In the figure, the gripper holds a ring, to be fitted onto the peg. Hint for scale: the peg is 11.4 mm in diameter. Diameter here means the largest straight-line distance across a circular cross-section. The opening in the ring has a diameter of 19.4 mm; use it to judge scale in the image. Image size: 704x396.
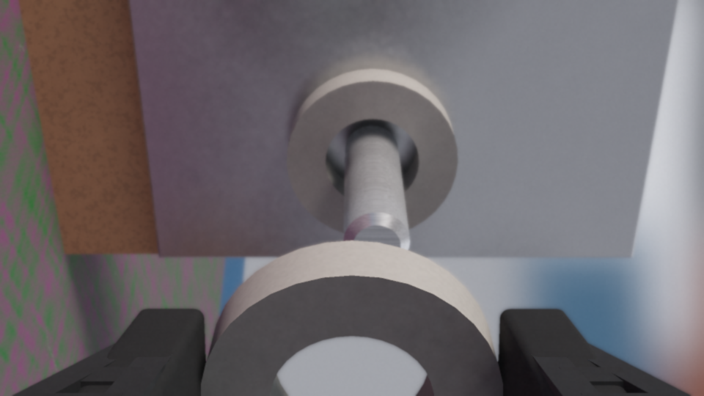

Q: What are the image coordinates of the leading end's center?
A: (352, 362)
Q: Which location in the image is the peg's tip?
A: (376, 246)
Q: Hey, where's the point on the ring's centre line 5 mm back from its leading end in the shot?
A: (352, 388)
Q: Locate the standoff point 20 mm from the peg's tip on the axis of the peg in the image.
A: (380, 314)
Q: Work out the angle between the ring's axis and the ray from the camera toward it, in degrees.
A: 38 deg
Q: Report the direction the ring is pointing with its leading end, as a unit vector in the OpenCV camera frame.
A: [0.00, -0.44, 0.90]
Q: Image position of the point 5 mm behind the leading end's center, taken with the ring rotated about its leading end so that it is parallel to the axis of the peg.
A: (352, 388)
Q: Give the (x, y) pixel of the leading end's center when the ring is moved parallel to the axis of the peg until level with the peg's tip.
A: (352, 221)
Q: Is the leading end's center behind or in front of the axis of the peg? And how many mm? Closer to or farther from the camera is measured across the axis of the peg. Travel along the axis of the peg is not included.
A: in front, 5.0 mm
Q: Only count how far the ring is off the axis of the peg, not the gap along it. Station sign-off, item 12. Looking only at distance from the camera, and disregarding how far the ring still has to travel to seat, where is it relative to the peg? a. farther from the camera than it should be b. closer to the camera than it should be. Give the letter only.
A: b
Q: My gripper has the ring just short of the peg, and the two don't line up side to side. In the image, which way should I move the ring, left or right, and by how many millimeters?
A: Right, 4.0 mm
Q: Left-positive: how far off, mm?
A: 4.0 mm
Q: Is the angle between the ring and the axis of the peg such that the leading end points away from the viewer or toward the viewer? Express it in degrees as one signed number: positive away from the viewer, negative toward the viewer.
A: 0
